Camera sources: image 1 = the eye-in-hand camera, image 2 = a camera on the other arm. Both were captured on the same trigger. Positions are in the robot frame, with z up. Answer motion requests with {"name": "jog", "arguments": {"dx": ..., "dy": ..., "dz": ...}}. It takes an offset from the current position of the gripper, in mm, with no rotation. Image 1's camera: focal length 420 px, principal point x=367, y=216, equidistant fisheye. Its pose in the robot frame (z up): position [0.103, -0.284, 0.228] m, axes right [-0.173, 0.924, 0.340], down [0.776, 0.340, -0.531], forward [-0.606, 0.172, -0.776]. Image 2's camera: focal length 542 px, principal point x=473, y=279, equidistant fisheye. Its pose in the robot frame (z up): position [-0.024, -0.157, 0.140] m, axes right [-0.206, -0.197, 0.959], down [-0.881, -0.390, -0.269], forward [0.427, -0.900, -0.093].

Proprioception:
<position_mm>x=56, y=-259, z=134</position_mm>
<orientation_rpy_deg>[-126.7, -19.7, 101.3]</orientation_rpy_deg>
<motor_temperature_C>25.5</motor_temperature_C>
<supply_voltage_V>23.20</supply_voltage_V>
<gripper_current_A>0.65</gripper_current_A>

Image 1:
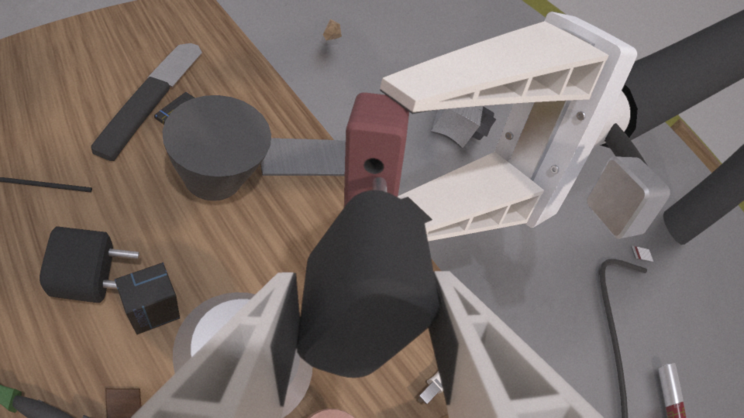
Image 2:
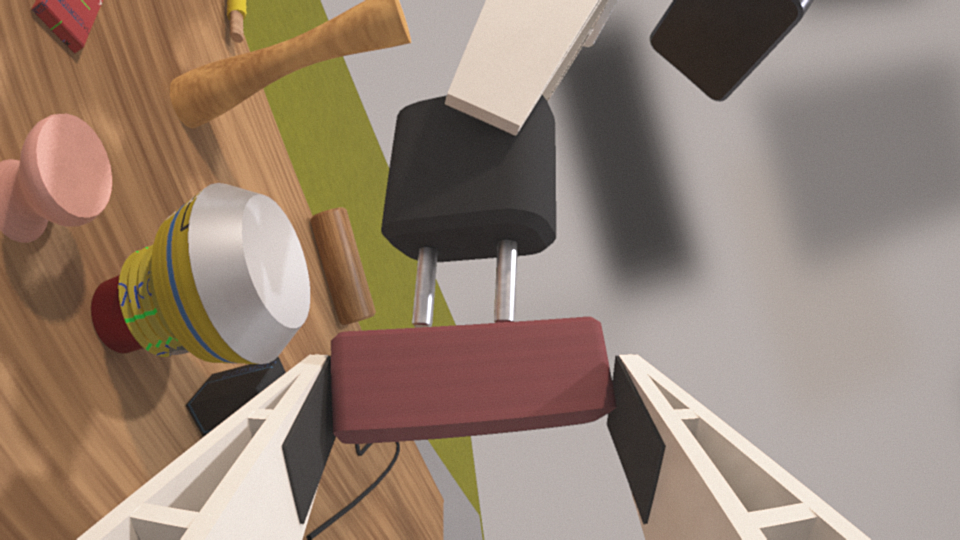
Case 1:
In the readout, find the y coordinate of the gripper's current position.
-259 mm
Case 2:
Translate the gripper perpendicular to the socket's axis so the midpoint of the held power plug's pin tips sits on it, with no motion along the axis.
{"name": "jog", "arguments": {"dx": 0, "dy": 1, "dz": 4}}
